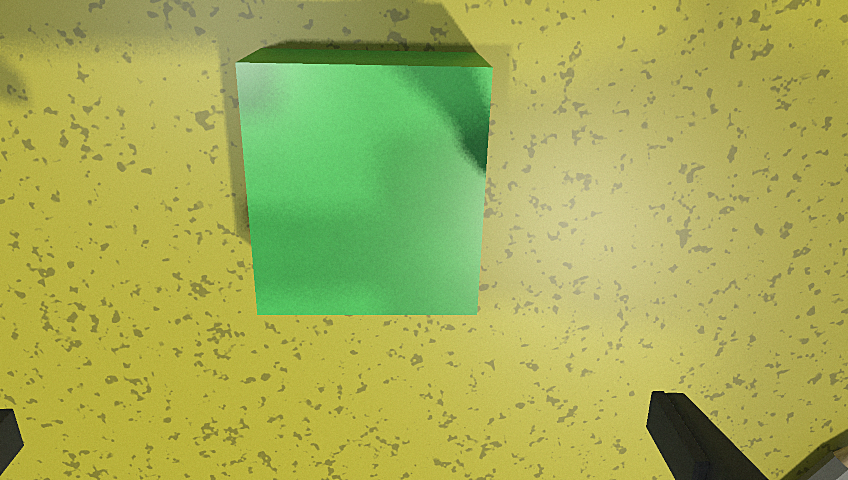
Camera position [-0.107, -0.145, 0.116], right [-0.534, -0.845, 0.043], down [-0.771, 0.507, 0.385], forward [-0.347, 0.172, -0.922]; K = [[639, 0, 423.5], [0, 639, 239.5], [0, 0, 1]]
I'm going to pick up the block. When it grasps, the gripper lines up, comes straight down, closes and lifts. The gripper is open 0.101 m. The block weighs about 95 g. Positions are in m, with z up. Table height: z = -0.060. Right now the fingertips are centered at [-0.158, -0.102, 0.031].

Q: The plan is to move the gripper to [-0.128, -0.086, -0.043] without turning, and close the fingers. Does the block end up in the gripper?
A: No.

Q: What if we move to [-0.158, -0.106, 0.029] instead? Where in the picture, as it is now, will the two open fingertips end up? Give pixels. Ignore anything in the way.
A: [44, 406] and [664, 389]
